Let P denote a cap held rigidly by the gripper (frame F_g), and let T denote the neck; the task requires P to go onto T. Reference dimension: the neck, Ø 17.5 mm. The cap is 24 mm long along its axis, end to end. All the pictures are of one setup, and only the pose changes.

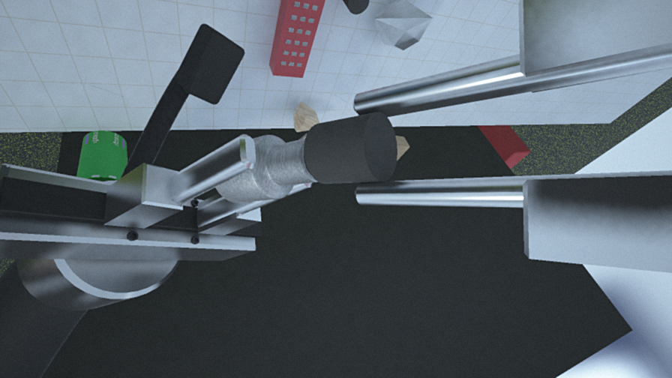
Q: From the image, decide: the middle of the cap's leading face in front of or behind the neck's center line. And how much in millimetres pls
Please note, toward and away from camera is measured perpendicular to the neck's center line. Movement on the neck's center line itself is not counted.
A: In front, 5.3 mm
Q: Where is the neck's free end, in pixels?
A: (315, 159)
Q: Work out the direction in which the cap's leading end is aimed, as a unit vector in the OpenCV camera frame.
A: [-0.80, 0.02, 0.60]

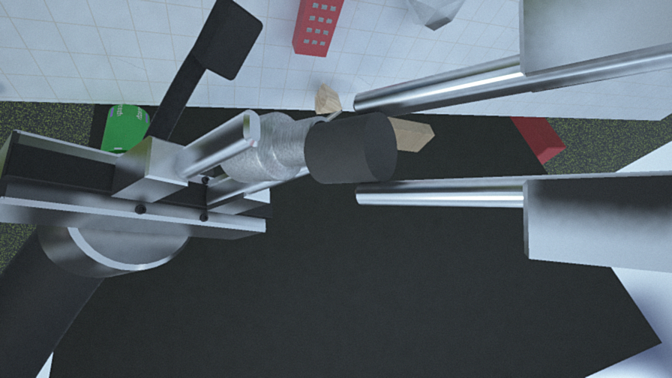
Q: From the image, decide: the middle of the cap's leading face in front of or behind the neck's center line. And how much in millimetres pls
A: In front, 1.1 mm
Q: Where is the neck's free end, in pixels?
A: (323, 140)
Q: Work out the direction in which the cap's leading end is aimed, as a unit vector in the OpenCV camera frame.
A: [-0.80, 0.02, 0.60]

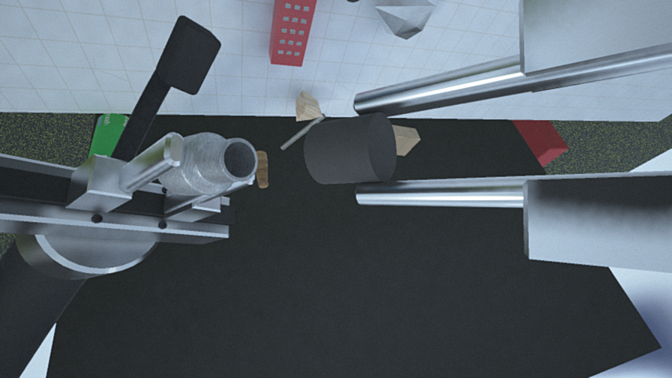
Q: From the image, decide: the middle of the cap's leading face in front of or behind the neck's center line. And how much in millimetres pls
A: Behind, 11.3 mm
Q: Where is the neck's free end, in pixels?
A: (240, 159)
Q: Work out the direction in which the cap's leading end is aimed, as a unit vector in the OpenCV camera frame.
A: [-0.84, 0.03, 0.55]

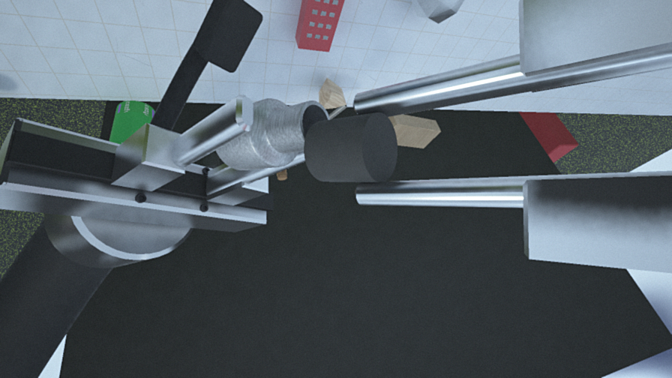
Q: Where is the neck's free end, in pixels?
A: (316, 124)
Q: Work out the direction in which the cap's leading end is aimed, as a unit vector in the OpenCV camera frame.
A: [-0.78, -0.03, 0.63]

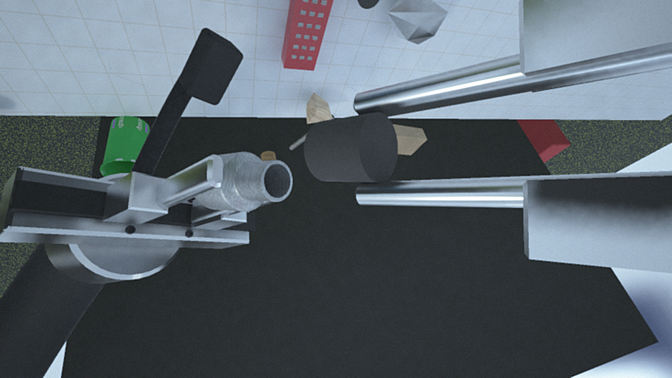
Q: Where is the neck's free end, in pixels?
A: (277, 180)
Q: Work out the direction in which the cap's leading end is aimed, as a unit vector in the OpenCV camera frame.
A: [-0.74, -0.03, 0.67]

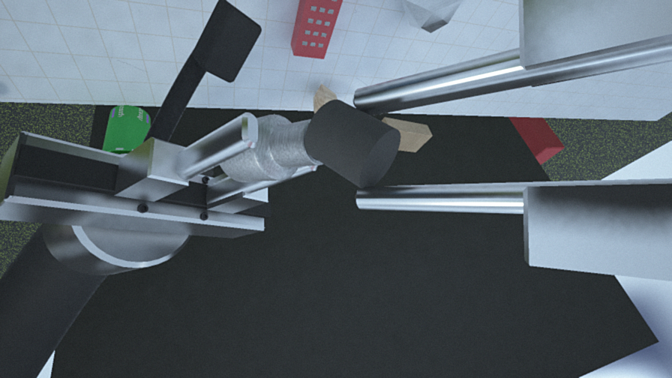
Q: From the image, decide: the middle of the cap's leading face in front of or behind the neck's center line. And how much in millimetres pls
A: In front, 3.8 mm
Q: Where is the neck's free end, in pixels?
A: (318, 141)
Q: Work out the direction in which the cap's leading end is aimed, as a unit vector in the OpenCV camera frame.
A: [-0.75, -0.51, 0.42]

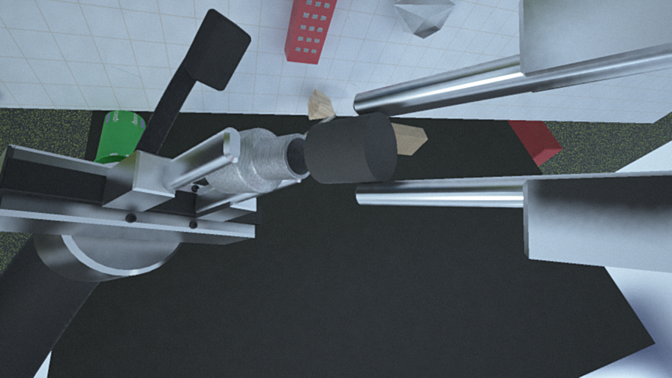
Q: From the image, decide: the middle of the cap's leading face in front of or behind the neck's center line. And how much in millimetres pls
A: 0.0 mm
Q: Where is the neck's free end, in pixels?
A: (300, 156)
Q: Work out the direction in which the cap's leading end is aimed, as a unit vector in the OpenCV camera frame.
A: [-0.80, 0.02, 0.60]

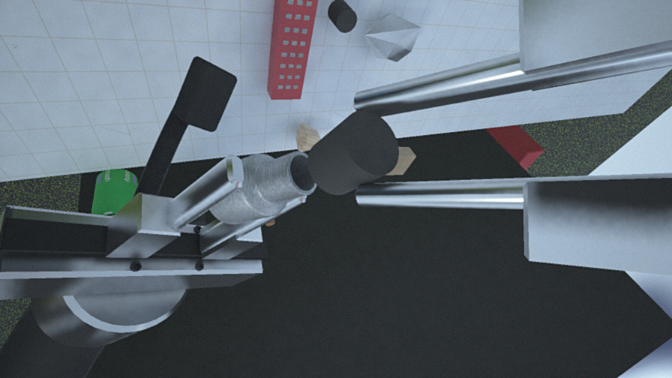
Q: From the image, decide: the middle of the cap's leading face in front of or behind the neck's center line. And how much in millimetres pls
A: Behind, 2.9 mm
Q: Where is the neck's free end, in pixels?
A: (303, 172)
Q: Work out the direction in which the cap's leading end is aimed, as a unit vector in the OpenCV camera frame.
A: [-0.52, 0.27, 0.81]
